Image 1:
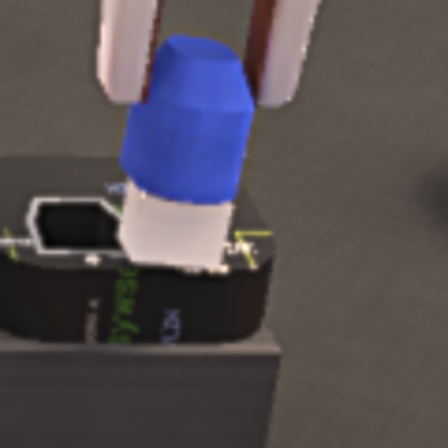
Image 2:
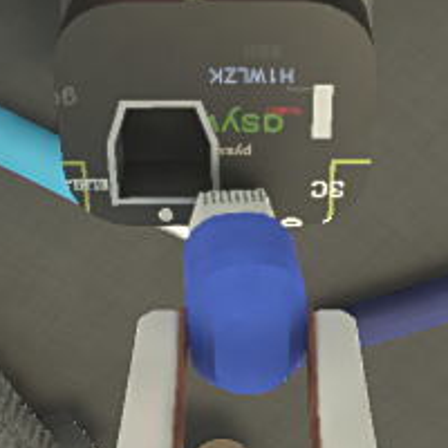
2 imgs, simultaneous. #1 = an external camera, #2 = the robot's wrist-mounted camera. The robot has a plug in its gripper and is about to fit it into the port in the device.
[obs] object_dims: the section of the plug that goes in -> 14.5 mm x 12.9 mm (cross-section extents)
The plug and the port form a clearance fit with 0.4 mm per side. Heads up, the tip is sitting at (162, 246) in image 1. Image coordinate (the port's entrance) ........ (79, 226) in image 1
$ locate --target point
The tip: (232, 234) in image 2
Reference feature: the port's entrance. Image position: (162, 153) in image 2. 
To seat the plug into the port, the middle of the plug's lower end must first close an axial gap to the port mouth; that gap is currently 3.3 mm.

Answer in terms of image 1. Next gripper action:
Tilt the plug's rear end 3° left and 8° towards the camera, pivoting on its tip. Shift the plug 1.25 cm left and 0.88 cm away from the camera. Then guide it straight in.
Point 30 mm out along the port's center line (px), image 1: (101, 44)
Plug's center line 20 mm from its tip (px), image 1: (188, 117)
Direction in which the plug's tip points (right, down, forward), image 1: [-0.14, 0.95, 0.28]
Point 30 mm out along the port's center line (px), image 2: (148, 286)
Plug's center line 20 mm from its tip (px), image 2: (244, 310)
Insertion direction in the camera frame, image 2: [0.00, -0.68, 0.74]
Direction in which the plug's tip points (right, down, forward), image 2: [-0.09, -0.59, 0.81]
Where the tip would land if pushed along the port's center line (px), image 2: (232, 221)
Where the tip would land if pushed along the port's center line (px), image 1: (160, 266)
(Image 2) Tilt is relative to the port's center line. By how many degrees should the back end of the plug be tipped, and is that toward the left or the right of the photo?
5°, toward the left.
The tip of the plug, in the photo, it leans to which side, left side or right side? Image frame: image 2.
left
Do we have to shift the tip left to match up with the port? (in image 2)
Yes
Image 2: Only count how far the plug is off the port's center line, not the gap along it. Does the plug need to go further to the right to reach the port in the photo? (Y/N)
N
